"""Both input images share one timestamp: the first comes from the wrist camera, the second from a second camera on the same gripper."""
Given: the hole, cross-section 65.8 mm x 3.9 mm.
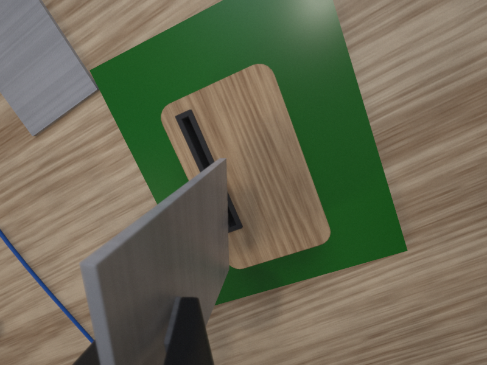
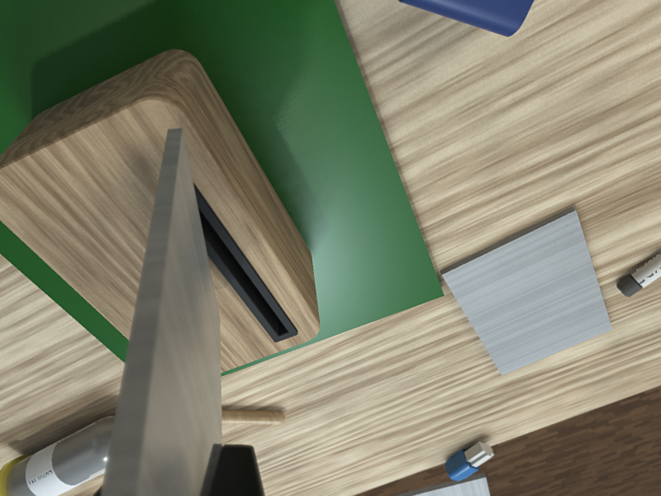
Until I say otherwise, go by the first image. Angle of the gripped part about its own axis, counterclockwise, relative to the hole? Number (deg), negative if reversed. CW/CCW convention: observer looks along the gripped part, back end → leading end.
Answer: -22
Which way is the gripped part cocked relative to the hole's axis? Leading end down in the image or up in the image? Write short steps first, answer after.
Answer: Leading end at (224, 217)
50 mm back along its center line: (191, 270)
If it were straight, that would be at (202, 268)
The difference has a component of 3.2 px down in the image
At about 2.36 px/mm, that's 3.2 / 2.36 = 1.4 mm
Its back end leans asin(1.4 / 50) = 2° that way, so its leading end points up in the image
Final answer: up
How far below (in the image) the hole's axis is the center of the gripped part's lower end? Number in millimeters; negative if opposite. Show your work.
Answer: Leading end at (224, 217), hole at (210, 174)
Gap along the axis ≈ 7.4 mm
Pushed straight in, it lands at (227, 212)
Its miss has a component of 37.0 px down in the image
Scale that way ≈ 1.7 px/mm
Offset = 37.0 / 1.7 = 21.8 mm
Final answer: +21.8
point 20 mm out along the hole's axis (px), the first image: (201, 184)
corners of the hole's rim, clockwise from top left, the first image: (181, 119), (188, 116), (236, 225), (230, 227)
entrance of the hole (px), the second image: (239, 274)
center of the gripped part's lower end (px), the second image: (197, 236)
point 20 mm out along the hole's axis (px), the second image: (236, 318)
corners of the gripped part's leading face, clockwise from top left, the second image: (167, 128), (182, 127), (220, 317), (209, 318)
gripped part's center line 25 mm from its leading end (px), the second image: (195, 293)
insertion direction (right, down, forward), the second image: [-0.11, -0.61, 0.78]
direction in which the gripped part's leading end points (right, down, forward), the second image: [-0.19, -0.58, 0.79]
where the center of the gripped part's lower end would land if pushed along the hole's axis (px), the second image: (200, 221)
